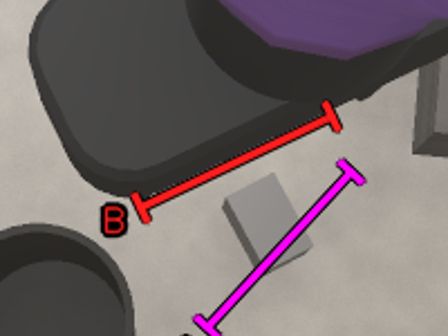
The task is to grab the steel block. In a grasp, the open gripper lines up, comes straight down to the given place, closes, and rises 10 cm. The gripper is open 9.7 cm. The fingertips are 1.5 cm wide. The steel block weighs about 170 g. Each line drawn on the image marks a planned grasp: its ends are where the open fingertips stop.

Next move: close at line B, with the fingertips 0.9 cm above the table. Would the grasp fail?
Yes
